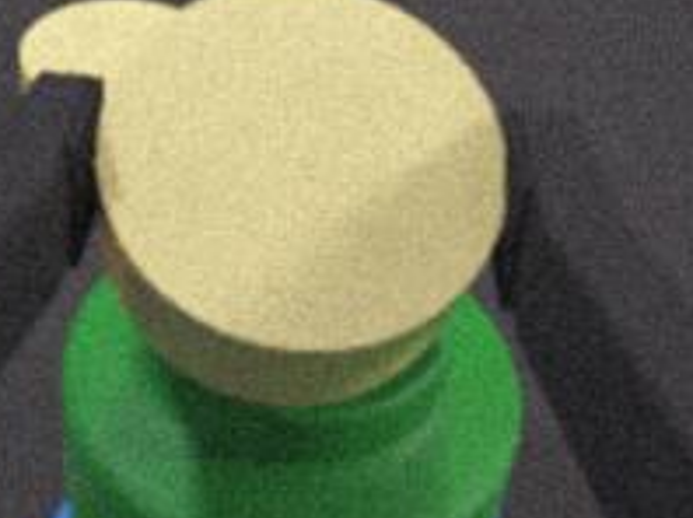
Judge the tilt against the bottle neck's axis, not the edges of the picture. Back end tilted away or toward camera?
toward

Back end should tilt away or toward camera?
away

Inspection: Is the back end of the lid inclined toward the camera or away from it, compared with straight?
The back end is inclined 25° toward the camera.

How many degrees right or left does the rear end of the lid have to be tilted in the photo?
4° left.

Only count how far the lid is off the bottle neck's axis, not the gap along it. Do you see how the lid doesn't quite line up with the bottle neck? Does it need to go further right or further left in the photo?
It needs to go further right.

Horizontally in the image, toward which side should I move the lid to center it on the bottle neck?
The right.

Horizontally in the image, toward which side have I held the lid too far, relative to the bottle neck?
The left.

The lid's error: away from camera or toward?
Toward the camera.

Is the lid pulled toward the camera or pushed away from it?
pulled

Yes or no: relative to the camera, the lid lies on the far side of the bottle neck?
No
